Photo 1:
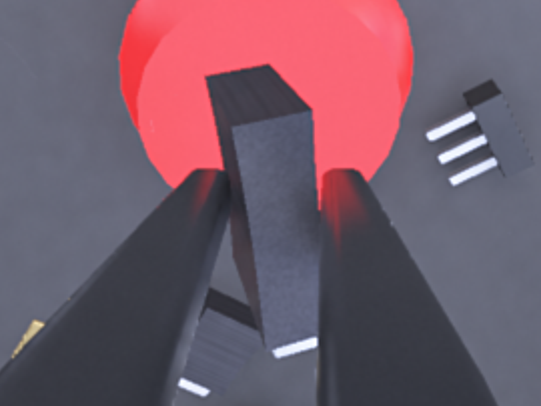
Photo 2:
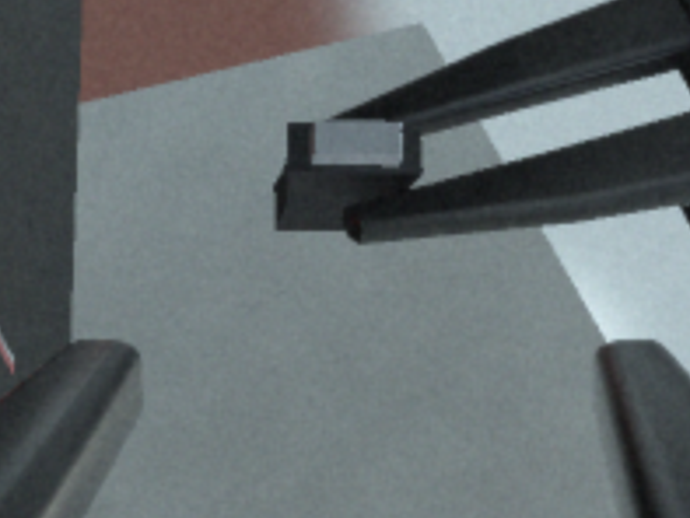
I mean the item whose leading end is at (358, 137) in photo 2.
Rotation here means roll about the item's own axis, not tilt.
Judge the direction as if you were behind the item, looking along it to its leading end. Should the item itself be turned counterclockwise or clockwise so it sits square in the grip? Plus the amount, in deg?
17° clockwise

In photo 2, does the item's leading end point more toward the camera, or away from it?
Toward

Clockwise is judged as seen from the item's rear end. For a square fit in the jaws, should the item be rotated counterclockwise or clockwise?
Clockwise

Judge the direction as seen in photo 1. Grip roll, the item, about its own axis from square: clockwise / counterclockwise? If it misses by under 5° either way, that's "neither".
Counterclockwise
